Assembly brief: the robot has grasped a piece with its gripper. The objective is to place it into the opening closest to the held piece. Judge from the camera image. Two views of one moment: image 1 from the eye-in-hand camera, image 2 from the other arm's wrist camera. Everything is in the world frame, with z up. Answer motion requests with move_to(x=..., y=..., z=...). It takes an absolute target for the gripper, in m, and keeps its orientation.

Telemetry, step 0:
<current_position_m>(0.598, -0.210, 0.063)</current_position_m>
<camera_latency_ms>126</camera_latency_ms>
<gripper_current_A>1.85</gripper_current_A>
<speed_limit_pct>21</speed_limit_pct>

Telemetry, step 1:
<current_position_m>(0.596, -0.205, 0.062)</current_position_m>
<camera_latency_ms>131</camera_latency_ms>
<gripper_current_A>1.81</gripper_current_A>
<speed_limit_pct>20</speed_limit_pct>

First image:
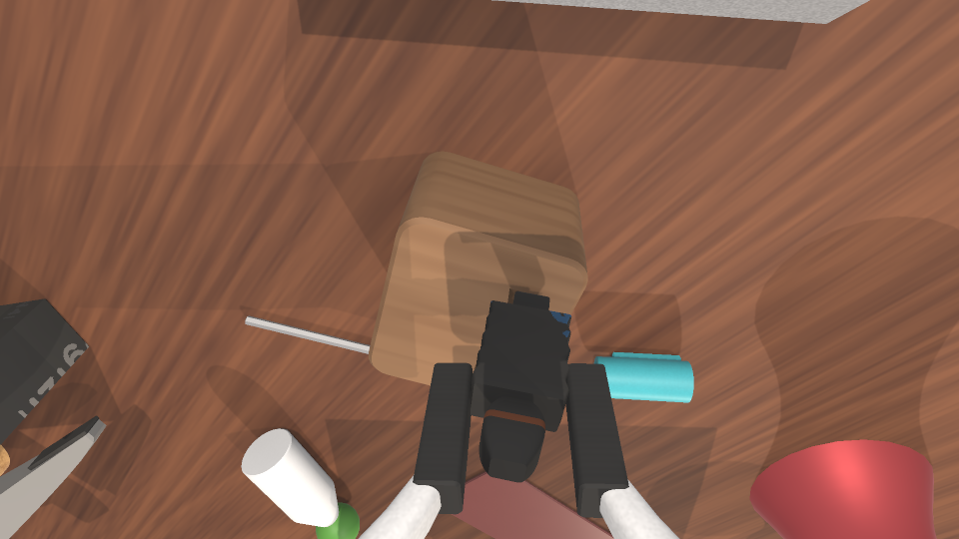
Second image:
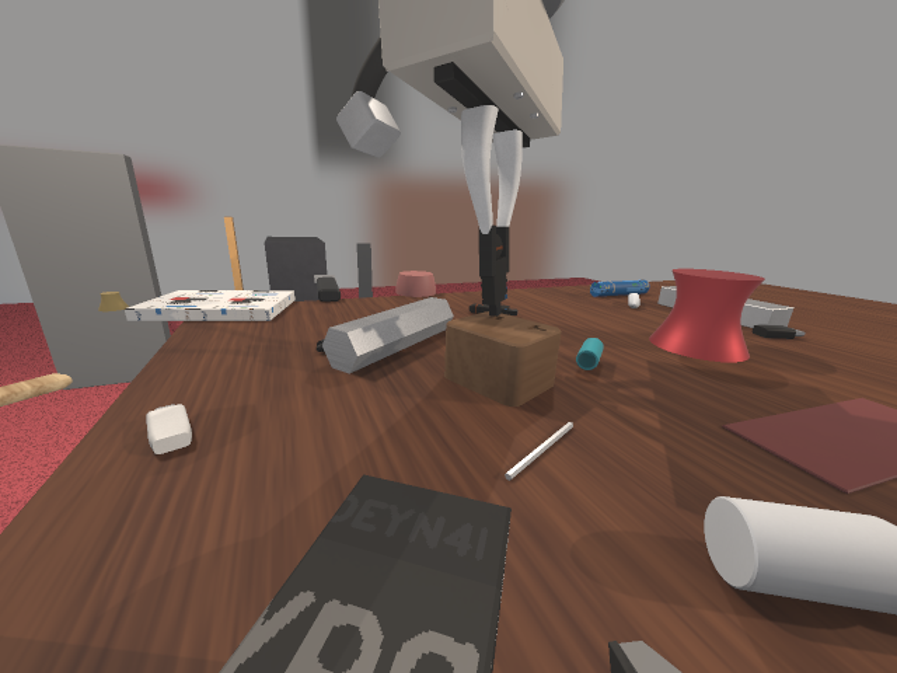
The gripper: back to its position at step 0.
move_to(x=0.598, y=-0.210, z=0.063)

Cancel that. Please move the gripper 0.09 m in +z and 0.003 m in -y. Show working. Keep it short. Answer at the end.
Now at (0.596, -0.205, 0.062)
Move by (0.000, -0.003, 0.090)
x: 0.596 + 0.000 = 0.596
y: -0.205 - 0.003 = -0.208
z: 0.062 + 0.090 = 0.152
So: move_to(x=0.596, y=-0.208, z=0.152)
